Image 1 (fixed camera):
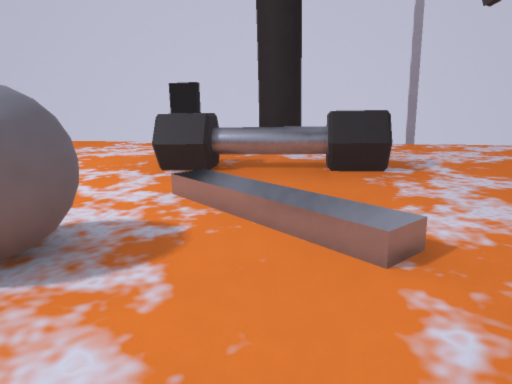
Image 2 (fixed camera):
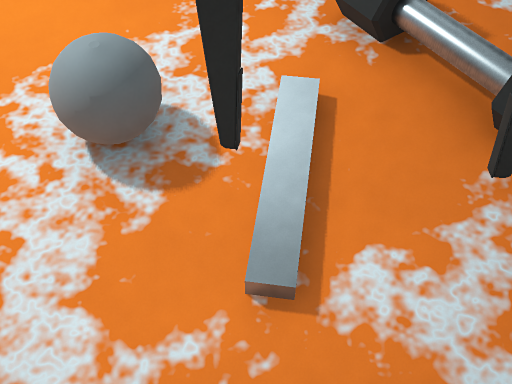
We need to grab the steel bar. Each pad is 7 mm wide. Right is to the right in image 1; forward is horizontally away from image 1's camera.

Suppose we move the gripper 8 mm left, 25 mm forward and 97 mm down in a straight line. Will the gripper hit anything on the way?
Yes.
